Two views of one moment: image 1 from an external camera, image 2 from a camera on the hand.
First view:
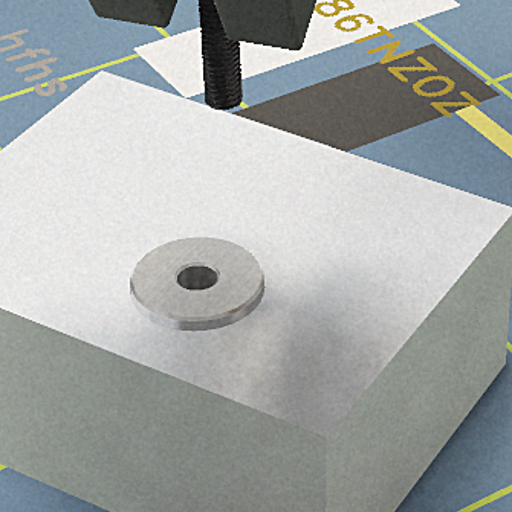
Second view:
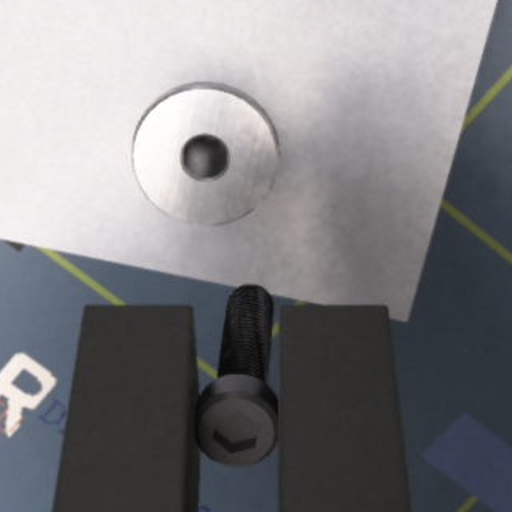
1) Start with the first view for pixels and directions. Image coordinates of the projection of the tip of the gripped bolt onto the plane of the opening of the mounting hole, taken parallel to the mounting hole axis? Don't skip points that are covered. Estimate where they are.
[227, 305]
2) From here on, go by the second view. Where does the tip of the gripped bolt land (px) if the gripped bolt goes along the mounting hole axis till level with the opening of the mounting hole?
[254, 194]
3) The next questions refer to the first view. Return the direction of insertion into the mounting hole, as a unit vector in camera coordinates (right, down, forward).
[-0.03, 0.87, 0.49]
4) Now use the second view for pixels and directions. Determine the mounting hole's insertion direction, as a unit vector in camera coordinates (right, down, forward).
[0.00, -0.36, 0.93]
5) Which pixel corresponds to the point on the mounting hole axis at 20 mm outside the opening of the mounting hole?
[197, 214]
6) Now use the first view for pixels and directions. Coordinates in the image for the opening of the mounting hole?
[197, 276]
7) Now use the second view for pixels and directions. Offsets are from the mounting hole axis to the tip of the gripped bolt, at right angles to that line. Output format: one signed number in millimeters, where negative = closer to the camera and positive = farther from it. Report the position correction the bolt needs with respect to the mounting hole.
-4.3
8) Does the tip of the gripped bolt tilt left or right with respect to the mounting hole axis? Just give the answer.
right
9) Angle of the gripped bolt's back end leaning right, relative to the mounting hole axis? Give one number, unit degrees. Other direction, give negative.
-2
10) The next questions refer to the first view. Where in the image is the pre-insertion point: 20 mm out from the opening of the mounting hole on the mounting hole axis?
[194, 158]
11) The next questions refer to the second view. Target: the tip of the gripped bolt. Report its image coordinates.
[250, 303]
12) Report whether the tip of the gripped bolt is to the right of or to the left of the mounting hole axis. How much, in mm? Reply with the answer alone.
right, 6.6 mm
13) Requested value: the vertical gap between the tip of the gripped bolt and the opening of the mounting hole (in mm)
33.7 mm
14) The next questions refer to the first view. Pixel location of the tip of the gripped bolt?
[223, 100]
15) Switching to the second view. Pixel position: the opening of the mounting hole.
[205, 158]
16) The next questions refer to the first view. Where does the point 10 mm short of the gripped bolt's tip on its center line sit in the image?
[219, 34]
